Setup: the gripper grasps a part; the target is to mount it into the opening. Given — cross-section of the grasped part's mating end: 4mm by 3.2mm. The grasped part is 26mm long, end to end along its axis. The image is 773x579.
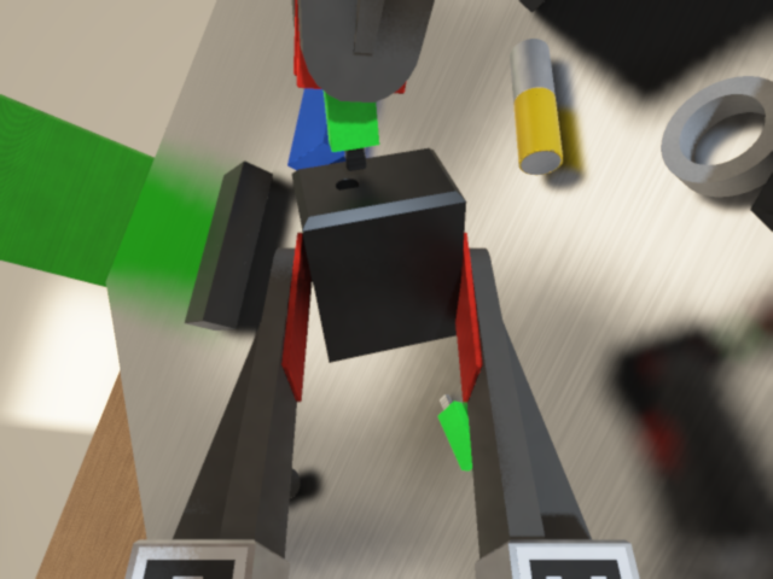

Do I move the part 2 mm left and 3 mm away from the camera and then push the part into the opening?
Not yet. That move goes the wrong way. Move the part 2 mm left and 3 mm towards the camera. Then guide it straight in.
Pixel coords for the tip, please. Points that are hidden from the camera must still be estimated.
[356, 167]
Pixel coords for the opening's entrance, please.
[347, 184]
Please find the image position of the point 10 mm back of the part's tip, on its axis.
[351, 119]
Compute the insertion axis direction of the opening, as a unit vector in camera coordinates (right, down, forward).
[0.06, 0.73, 0.68]
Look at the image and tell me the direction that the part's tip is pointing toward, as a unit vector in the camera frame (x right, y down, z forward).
[0.05, 0.74, 0.67]
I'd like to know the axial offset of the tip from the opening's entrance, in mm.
2 mm
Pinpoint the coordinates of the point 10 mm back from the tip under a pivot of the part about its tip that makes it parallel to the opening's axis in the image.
[351, 119]
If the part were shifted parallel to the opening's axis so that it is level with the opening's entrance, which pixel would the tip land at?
[357, 175]
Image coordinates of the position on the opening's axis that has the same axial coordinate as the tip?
[346, 176]
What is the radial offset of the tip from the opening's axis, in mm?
4 mm
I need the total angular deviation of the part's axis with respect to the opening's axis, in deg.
0.6°
